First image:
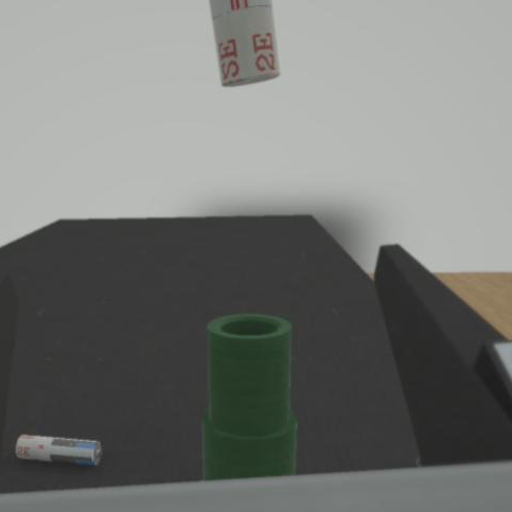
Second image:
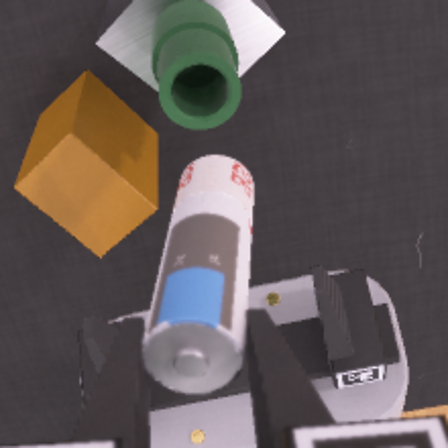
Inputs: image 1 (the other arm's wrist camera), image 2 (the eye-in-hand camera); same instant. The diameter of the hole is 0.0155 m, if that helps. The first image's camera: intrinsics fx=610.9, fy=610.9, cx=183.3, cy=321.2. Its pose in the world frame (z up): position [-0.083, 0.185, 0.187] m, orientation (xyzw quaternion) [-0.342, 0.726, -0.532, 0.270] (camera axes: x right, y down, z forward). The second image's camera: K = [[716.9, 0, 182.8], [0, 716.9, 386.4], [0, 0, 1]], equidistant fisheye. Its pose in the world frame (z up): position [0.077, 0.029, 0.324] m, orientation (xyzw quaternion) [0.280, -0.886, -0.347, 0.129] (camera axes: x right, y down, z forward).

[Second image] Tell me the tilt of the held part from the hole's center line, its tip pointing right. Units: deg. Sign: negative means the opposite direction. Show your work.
Tip at [216, 187]
50 mm back along its center line: [191, 359]
If it were straight, that would be at [242, 356]
The difference has a component of 50.9 px left
At about 7.26 px/mm, that's 50.9 / 7.26 = 7.0 mm
Its tail end leans asin(7.0 / 50) = 8° that way, so its tip points right
So: 8
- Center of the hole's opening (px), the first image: [249, 325]
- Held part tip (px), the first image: [250, 81]
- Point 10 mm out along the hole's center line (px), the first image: [249, 288]
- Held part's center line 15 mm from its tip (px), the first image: [242, 14]
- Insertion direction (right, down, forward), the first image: [0.03, 0.96, 0.29]
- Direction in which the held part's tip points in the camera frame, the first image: [0.17, 0.95, 0.26]
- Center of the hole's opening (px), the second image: [200, 92]
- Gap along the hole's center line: 60.7 mm
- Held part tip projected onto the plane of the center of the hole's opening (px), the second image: [199, 84]
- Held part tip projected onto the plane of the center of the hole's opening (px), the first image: [250, 323]

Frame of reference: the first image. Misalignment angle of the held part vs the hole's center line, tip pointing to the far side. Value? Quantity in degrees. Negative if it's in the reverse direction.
0
